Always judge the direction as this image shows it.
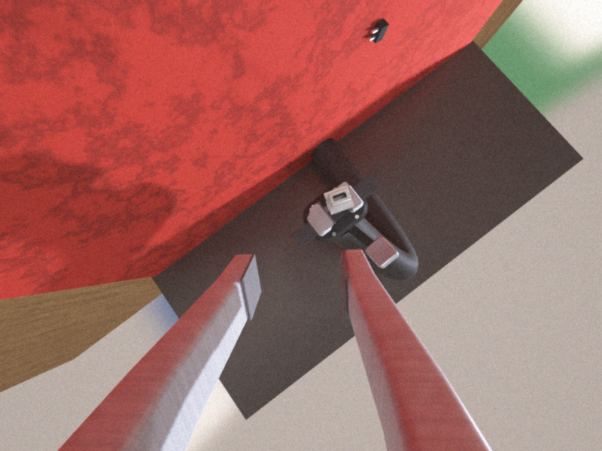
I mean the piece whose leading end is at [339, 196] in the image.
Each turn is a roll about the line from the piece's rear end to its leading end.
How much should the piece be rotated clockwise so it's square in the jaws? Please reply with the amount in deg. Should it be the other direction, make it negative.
-18
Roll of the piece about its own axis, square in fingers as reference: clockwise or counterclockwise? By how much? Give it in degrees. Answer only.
clockwise, 18 degrees
